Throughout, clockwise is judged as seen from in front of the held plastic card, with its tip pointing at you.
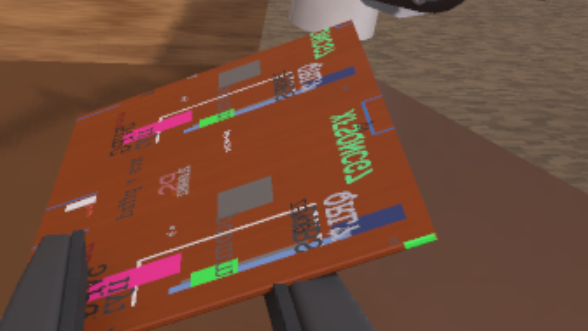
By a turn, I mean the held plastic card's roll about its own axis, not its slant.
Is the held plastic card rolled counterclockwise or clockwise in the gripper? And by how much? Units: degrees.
17.8° clockwise
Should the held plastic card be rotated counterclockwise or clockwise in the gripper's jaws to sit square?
counterclockwise
